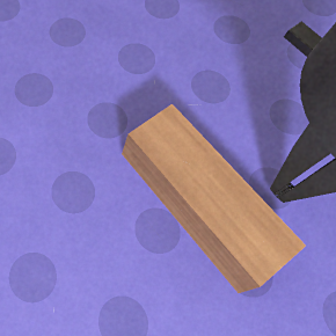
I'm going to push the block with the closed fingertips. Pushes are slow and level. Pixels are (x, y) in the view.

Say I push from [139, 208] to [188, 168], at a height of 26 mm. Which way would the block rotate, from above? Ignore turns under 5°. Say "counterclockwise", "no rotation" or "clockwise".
clockwise

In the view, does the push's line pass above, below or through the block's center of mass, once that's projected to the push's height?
Above it

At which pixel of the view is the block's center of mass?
[203, 194]
